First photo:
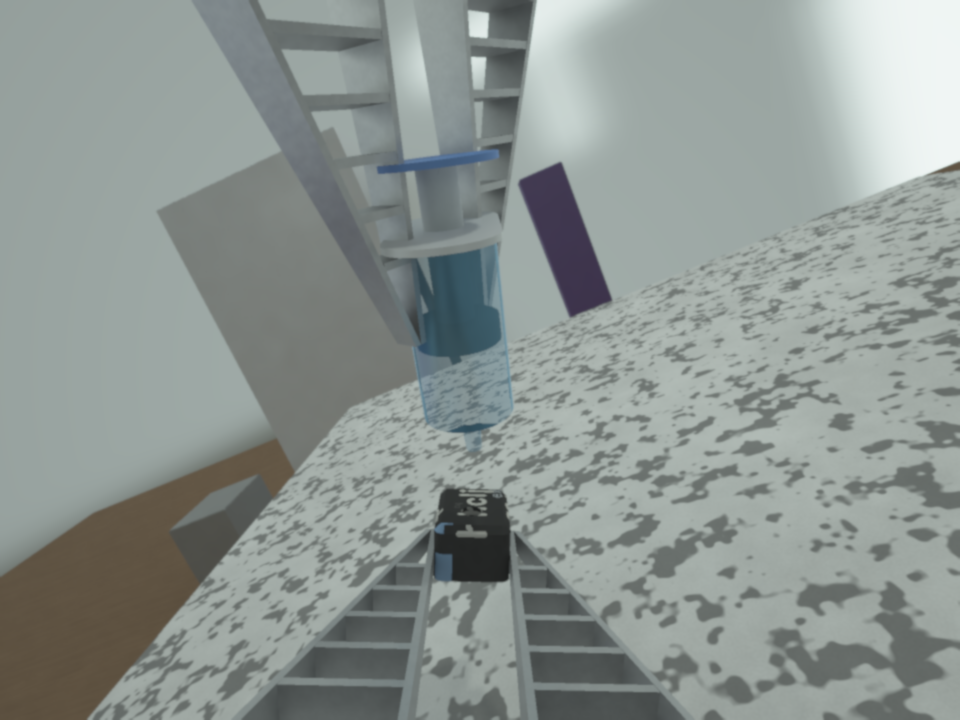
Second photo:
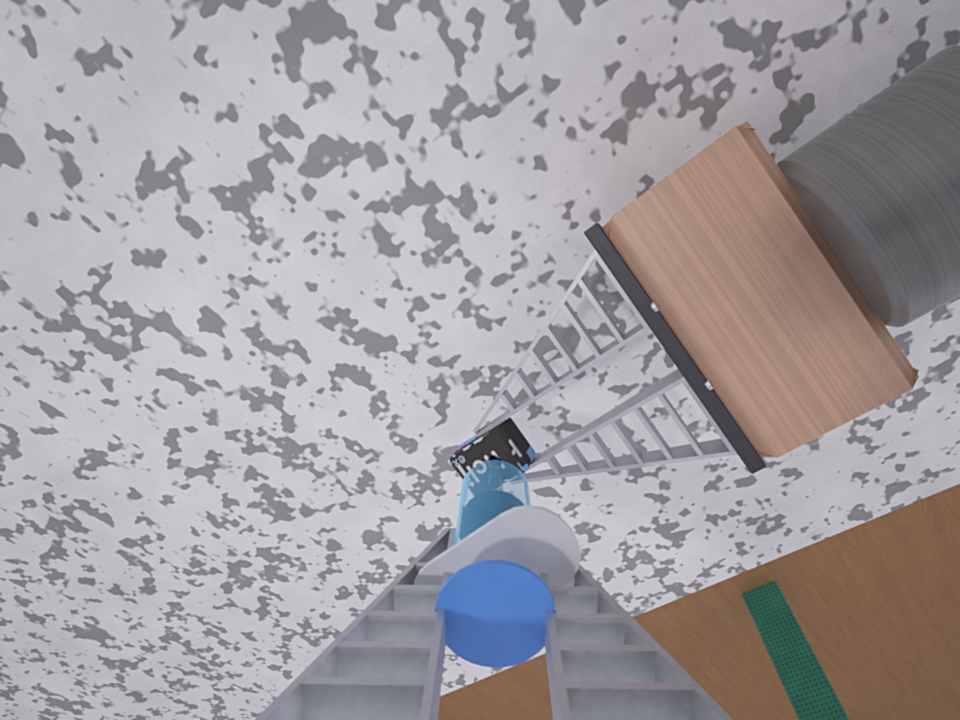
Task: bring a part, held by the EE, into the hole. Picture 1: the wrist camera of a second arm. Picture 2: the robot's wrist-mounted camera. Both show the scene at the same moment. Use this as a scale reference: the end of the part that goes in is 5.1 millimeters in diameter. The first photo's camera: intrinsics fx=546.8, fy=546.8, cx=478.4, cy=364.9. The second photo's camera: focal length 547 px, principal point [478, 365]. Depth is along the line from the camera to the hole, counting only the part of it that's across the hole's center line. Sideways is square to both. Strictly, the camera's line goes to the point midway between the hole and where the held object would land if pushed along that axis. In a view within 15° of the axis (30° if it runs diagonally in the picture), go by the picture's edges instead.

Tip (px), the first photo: [474, 447]
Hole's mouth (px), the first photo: [471, 511]
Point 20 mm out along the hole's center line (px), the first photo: [473, 445]
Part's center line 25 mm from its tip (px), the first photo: [462, 362]
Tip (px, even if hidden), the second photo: [495, 477]
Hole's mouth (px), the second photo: [494, 462]
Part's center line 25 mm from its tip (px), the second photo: [495, 511]
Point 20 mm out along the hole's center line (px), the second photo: [480, 484]
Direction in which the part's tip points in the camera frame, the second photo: [0.03, -0.24, 0.97]
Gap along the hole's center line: 0.022 m
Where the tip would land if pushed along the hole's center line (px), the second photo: [509, 452]
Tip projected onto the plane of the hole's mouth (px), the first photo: [472, 523]
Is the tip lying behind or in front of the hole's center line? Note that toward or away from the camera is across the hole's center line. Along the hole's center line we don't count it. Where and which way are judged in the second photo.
In front
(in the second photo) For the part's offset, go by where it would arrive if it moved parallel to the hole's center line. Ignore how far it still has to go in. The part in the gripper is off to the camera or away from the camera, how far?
To the camera, 7 mm.
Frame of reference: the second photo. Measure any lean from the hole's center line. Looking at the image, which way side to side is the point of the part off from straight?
Left
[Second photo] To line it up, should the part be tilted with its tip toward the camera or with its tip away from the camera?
Tilt it 9° with its tip toward the camera.
